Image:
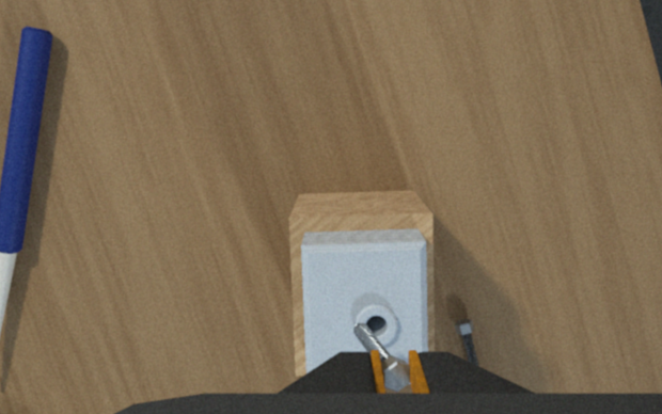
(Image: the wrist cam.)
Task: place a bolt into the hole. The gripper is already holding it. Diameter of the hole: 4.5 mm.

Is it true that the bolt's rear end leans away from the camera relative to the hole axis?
yes

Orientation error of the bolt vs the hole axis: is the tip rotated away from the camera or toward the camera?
toward

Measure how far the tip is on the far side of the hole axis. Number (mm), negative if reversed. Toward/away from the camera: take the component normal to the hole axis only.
-3

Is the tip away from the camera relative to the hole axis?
no

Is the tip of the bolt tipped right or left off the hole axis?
left

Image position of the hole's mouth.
[376, 326]

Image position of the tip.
[360, 329]

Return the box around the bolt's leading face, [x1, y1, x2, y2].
[352, 322, 367, 336]

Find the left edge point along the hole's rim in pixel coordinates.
[365, 328]

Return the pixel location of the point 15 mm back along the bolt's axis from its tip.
[384, 361]

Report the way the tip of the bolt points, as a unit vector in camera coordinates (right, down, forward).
[-0.25, -0.17, 0.95]

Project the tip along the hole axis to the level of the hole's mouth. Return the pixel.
[358, 314]

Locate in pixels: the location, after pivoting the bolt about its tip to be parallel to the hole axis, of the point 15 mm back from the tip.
[363, 358]
